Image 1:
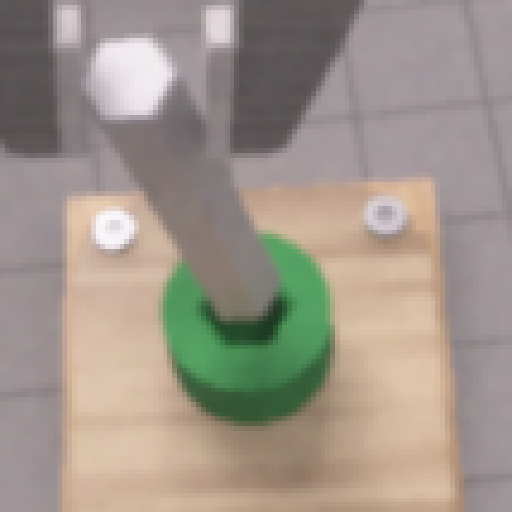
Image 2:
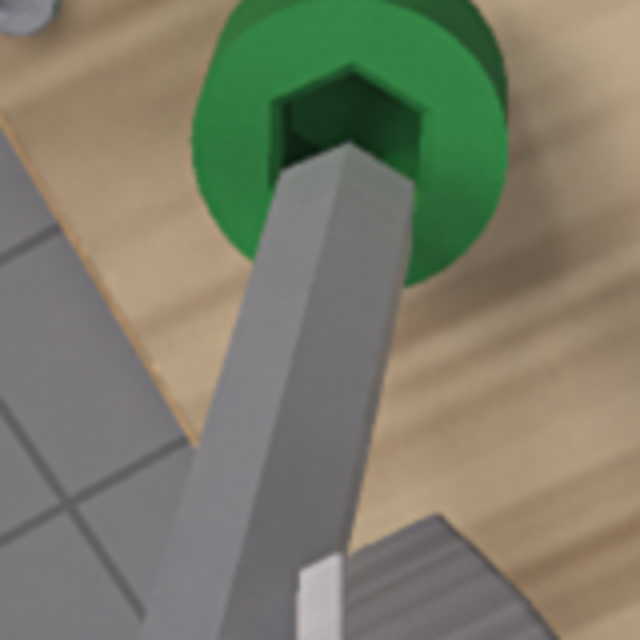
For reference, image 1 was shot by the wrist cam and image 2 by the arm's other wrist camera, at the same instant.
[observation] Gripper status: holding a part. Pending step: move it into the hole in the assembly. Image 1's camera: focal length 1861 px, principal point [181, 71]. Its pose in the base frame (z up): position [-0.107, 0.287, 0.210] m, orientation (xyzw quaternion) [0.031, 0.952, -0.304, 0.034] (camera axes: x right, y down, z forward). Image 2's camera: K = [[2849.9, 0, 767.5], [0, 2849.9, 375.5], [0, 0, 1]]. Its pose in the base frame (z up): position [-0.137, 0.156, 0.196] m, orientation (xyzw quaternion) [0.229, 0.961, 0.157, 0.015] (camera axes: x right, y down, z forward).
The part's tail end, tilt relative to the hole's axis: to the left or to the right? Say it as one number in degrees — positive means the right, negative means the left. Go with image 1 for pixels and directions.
-7
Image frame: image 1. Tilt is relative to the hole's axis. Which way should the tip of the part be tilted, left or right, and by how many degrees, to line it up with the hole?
Left, 7 degrees
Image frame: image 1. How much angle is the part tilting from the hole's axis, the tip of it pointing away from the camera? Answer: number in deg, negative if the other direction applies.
4
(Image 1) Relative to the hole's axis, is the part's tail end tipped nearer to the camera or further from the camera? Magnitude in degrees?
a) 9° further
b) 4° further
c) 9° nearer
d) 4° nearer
d
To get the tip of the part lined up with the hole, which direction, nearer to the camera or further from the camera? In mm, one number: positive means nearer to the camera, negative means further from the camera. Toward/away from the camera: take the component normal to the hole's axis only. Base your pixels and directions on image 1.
-0.7
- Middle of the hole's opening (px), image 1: [246, 308]
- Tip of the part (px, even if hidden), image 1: [241, 285]
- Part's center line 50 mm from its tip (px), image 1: [144, 109]
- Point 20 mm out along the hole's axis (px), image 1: [236, 236]
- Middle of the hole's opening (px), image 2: [350, 150]
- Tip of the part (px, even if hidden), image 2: [348, 206]
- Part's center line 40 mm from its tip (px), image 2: [251, 583]
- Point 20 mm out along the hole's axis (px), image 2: [332, 262]
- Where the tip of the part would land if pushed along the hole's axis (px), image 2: [355, 161]
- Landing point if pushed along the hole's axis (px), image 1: [246, 314]
